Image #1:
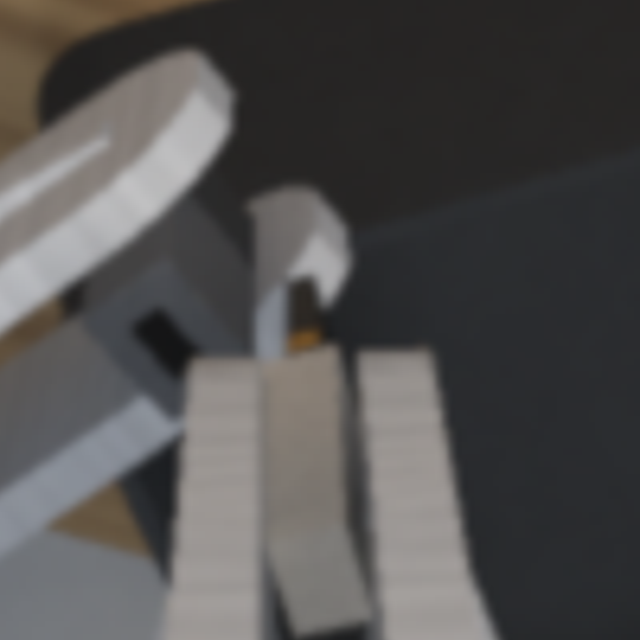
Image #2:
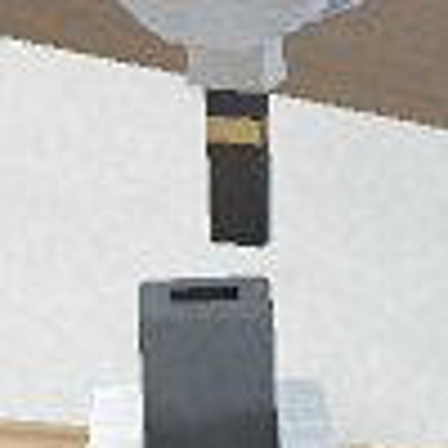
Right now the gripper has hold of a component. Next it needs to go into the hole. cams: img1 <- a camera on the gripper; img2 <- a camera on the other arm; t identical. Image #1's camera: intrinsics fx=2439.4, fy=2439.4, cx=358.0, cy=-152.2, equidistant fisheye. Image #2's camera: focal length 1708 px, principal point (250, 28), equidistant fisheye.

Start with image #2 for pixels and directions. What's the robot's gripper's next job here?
Twist the component 23° counterclockwise, as seen from its tail end. Shift the component 3 mm left and 9 mm towards the camera. Then slide it straight in.
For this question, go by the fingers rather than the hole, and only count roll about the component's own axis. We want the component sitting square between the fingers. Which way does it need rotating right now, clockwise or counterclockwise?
It needs rotating clockwise, by 13°.
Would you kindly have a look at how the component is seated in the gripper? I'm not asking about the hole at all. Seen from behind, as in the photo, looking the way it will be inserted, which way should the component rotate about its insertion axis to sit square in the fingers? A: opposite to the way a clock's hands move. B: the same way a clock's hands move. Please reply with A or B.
B
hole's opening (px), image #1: (168, 344)
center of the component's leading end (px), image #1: (307, 306)
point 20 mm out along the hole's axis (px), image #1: (156, 499)
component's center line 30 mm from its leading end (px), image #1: (318, 549)
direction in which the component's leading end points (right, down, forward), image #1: [-0.04, -0.26, 0.96]
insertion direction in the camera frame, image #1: [-0.04, -0.26, 0.96]
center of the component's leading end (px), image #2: (241, 241)
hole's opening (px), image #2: (205, 294)
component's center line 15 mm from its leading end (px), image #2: (235, 57)
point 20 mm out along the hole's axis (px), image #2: (194, 32)
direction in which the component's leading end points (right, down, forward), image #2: [0.03, 0.97, 0.23]
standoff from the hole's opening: 1 mm
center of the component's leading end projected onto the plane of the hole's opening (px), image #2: (241, 249)
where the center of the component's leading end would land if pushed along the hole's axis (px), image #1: (307, 301)
